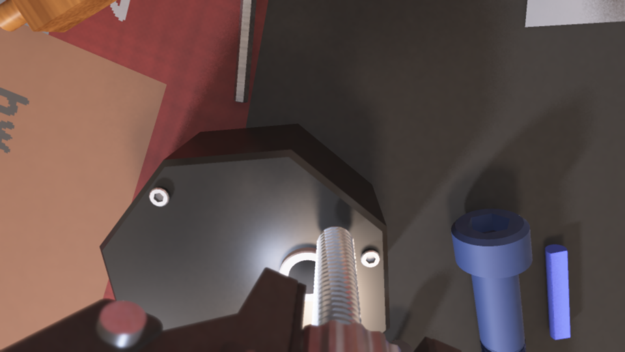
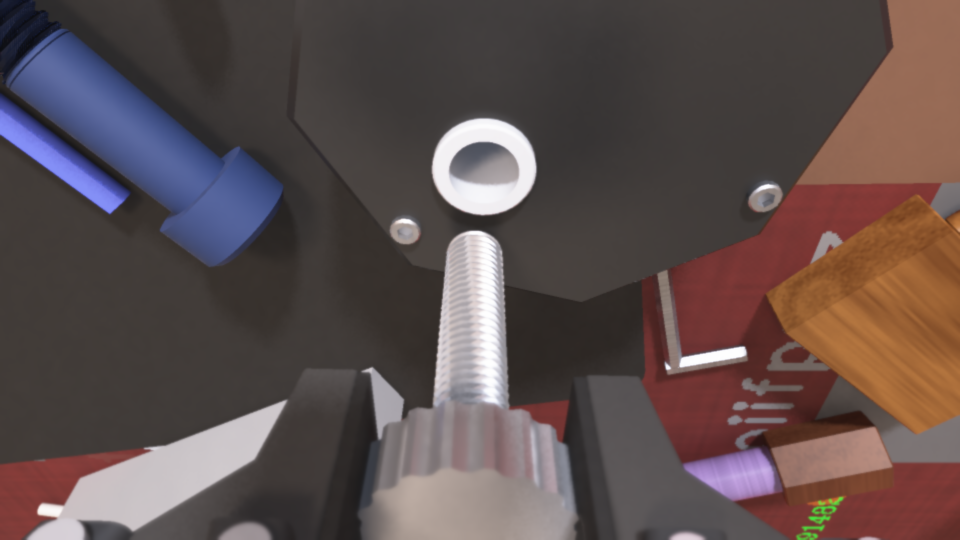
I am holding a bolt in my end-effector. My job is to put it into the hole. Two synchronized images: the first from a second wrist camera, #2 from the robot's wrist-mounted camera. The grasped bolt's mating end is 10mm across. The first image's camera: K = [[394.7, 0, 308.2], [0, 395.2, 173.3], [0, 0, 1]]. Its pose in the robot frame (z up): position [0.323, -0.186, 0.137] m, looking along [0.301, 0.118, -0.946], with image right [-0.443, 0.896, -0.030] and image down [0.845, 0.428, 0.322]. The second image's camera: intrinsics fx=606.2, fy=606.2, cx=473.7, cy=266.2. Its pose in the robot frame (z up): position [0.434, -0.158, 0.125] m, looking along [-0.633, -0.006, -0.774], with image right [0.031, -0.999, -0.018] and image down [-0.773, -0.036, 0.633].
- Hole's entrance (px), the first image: [308, 277]
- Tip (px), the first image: [335, 241]
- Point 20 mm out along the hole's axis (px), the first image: [305, 324]
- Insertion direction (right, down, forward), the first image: [0.03, -0.32, 0.95]
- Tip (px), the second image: [474, 252]
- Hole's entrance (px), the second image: [484, 173]
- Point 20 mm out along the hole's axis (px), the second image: [483, 248]
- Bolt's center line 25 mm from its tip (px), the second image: [472, 353]
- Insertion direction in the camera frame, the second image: [0.02, -0.63, 0.77]
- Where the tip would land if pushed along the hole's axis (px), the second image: [474, 246]
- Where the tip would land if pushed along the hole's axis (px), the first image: [335, 237]

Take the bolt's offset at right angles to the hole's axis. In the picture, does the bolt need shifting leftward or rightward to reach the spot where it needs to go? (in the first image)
It needs shifting leftward.

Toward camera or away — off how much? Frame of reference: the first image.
12.9 mm toward the camera.

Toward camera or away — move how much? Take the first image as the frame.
12.9 mm away from the camera.

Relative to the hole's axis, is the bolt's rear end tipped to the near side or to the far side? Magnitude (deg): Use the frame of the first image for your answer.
Far side, 2 degrees

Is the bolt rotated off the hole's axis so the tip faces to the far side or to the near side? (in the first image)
Near side

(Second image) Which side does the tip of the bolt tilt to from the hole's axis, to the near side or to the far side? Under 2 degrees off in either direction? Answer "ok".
Far side

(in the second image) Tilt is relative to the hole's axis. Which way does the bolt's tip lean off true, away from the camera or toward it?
Away
